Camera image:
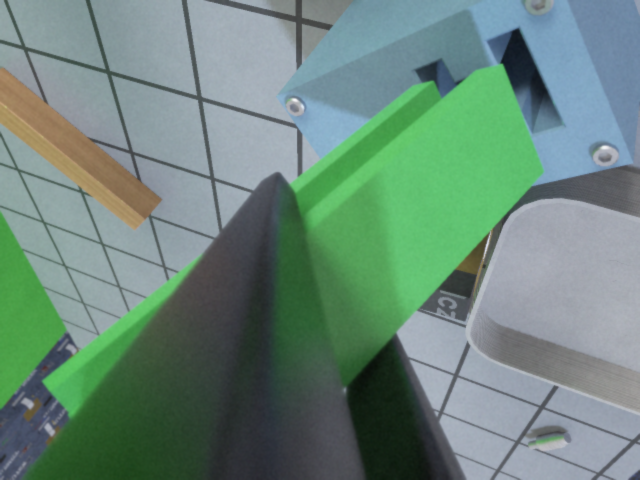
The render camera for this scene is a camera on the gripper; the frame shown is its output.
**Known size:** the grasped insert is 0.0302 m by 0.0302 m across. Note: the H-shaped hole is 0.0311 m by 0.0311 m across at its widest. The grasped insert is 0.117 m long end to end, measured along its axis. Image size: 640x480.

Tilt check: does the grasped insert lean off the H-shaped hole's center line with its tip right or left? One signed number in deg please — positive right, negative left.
18.8
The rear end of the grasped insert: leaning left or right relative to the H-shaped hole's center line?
Left
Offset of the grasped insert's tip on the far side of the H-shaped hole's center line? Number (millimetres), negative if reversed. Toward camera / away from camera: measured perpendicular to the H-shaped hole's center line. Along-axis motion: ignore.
-0.1
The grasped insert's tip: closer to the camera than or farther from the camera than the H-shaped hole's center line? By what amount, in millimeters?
0.1 mm closer
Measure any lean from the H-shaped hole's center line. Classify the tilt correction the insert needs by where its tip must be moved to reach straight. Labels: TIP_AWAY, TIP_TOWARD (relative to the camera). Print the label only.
TIP_AWAY
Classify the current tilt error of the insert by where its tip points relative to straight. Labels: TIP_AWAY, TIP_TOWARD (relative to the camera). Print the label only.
TIP_TOWARD
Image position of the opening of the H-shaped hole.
[487, 98]
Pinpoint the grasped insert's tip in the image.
[475, 126]
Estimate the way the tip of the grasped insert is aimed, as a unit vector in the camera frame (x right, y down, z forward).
[0.67, -0.59, 0.44]
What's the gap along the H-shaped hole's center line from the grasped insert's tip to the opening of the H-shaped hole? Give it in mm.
14.0 mm
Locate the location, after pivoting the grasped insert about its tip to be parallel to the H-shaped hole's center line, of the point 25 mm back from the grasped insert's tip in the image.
[452, 186]
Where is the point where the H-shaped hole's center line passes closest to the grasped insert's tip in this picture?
[475, 127]
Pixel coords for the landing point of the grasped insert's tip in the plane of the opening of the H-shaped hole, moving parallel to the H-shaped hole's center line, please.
[487, 98]
